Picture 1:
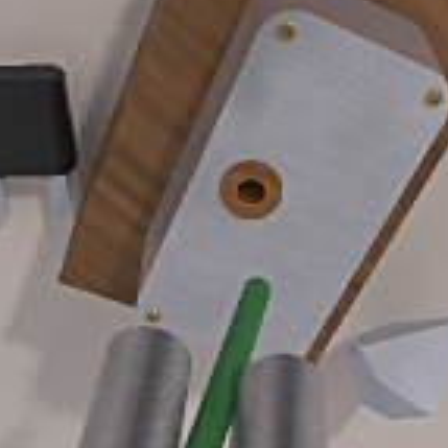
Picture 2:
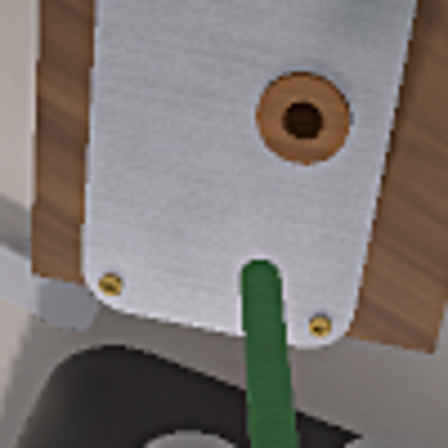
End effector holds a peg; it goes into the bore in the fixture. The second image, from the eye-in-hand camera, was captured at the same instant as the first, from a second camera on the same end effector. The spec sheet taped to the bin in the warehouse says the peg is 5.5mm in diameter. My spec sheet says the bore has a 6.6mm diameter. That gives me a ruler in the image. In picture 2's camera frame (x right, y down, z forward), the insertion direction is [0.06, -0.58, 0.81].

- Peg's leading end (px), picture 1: (257, 289)
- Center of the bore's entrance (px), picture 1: (251, 192)
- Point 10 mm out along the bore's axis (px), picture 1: (251, 212)
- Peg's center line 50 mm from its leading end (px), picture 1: (210, 426)
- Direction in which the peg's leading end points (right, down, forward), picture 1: [0.10, -0.45, 0.89]
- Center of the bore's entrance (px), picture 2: (302, 121)
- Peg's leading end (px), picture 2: (260, 276)
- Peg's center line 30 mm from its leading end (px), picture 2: (272, 426)
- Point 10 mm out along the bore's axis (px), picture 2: (294, 147)
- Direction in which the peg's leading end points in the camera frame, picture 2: [-0.14, -0.66, 0.74]
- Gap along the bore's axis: 45.7 mm
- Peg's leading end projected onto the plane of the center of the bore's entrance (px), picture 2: (303, 136)
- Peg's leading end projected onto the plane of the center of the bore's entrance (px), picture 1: (253, 183)
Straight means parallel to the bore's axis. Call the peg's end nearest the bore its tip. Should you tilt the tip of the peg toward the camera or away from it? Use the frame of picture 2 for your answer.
away
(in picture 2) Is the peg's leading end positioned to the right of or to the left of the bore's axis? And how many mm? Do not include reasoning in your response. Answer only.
Right, 0.8 mm
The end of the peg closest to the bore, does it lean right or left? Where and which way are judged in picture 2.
It leans left.
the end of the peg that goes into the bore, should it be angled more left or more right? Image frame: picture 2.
right
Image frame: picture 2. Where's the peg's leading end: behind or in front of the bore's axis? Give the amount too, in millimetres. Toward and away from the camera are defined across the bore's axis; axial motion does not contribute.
Behind, 2.4 mm
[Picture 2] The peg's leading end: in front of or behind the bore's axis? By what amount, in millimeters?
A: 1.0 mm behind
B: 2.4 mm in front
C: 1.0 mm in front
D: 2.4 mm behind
D
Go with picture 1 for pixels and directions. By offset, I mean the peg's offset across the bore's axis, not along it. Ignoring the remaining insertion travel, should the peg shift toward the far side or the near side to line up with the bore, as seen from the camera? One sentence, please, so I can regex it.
It should shift toward the far side.
